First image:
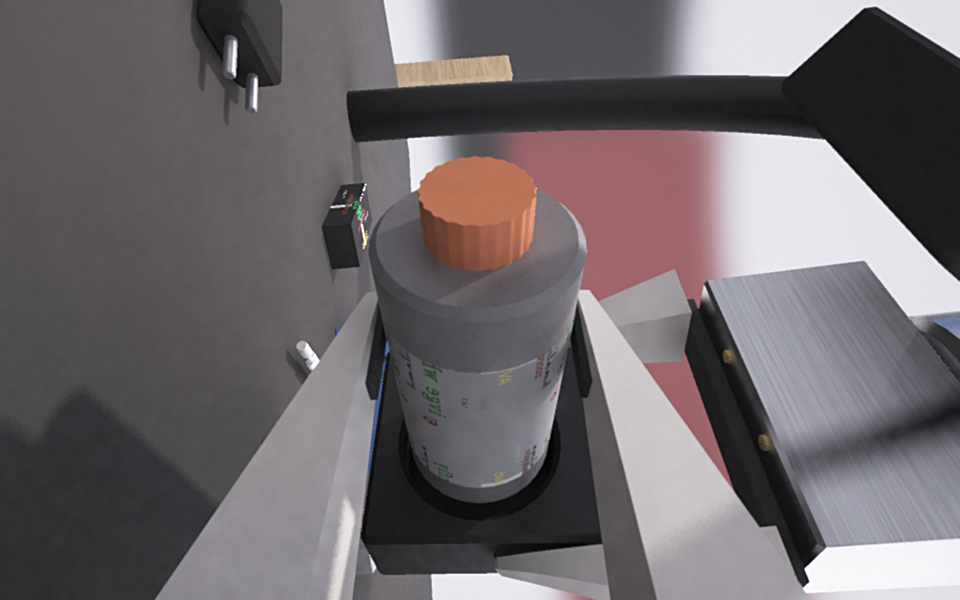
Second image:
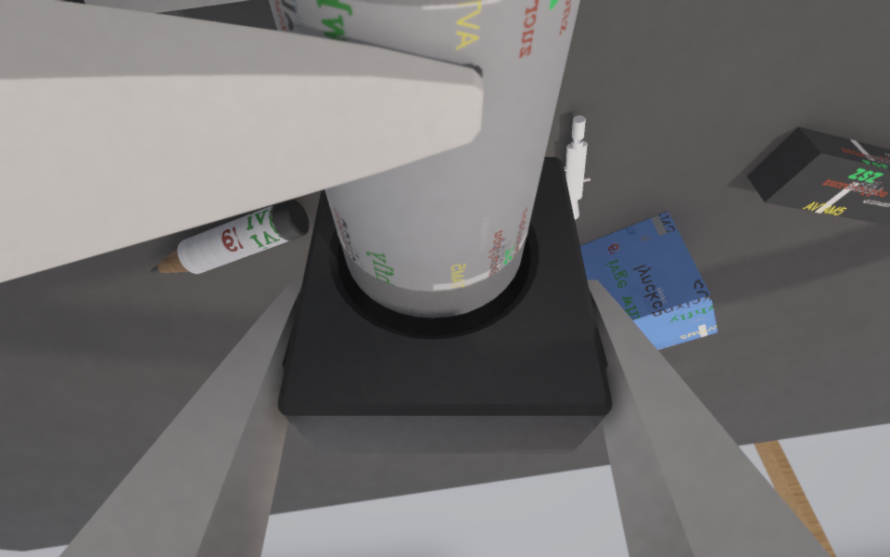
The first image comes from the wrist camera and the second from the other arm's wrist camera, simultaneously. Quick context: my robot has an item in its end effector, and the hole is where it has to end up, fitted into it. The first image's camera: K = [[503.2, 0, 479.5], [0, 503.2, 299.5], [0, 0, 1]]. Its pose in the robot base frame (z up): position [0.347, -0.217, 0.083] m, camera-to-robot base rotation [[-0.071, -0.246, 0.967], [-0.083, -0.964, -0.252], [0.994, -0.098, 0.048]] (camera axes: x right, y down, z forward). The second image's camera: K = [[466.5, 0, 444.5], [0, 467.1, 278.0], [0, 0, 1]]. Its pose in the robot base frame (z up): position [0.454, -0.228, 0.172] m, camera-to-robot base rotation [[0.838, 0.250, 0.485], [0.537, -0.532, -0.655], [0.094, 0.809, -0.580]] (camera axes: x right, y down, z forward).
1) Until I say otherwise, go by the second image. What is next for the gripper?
It's lined up and straight, so slide it straight in.
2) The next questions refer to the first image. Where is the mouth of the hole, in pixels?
(479, 437)
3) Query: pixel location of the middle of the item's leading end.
(479, 436)
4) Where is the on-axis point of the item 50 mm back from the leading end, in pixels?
(478, 355)
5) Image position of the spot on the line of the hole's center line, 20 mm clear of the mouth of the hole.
(479, 408)
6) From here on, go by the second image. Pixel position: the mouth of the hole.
(434, 245)
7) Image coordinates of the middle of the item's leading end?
(434, 244)
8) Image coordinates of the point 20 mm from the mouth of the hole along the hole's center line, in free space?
(432, 195)
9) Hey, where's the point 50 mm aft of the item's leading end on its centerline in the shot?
(429, 86)
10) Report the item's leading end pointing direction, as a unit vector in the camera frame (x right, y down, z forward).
[0.00, 0.56, 0.83]
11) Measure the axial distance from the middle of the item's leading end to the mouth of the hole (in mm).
0.2 mm
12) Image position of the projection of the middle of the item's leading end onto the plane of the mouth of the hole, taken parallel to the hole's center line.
(434, 245)
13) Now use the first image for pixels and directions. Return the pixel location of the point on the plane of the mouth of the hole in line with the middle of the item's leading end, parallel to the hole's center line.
(479, 437)
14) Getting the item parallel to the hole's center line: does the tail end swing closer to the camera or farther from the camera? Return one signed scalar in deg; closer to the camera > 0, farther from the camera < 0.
0
